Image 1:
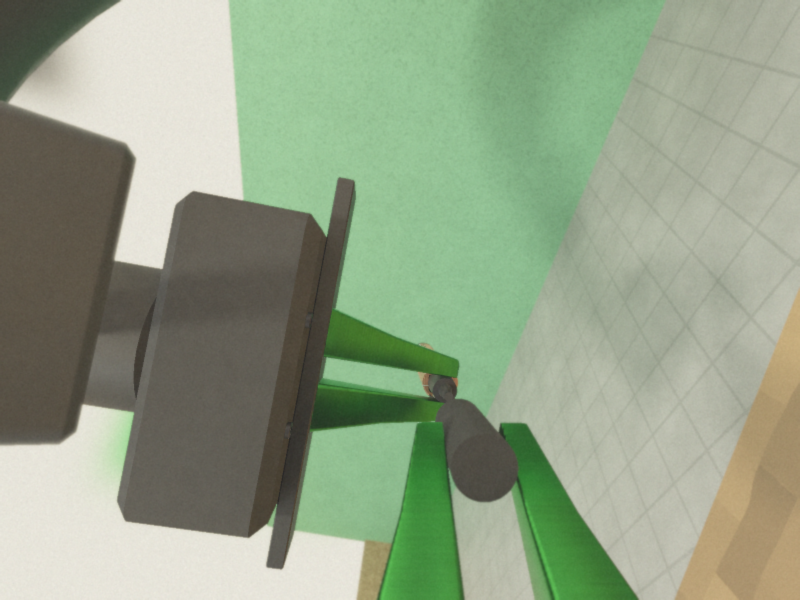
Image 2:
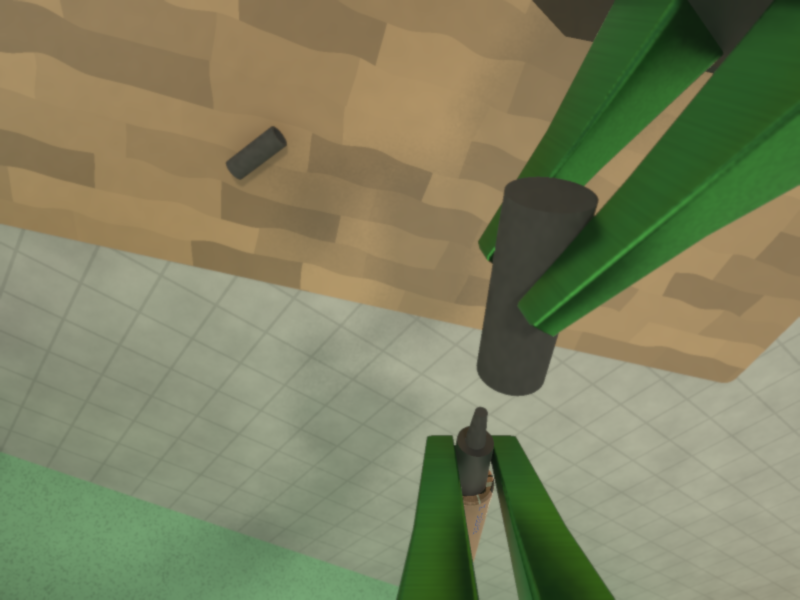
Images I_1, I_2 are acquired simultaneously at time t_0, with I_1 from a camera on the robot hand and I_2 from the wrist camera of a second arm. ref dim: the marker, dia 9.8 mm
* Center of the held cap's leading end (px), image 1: (458, 422)
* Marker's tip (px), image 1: (448, 396)
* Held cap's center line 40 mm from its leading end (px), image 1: (484, 467)
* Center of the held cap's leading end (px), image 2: (510, 371)
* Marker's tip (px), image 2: (481, 411)
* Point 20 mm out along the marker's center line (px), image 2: (495, 344)
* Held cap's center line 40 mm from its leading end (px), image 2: (549, 196)
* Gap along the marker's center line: 10.1 mm
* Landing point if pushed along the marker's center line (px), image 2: (502, 402)
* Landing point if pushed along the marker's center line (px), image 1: (454, 413)

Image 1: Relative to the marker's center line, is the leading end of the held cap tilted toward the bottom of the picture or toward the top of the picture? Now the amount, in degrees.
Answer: Down, 1°

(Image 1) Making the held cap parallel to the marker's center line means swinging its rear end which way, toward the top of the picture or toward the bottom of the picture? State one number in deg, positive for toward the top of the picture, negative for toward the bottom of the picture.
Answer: -1

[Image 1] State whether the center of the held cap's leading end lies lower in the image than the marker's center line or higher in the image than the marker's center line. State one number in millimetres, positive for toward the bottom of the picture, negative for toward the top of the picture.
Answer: 5.7

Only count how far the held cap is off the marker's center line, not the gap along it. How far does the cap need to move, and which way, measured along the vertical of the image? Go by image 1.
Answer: 5.7 mm toward the top

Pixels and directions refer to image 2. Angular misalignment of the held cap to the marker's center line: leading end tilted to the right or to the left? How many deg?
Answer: Right, 1°

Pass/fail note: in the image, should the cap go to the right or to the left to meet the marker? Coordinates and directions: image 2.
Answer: To the left

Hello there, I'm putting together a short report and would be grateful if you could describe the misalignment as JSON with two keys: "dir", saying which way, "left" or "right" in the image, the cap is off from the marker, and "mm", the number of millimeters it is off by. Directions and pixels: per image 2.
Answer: {"dir": "right", "mm": 4.0}
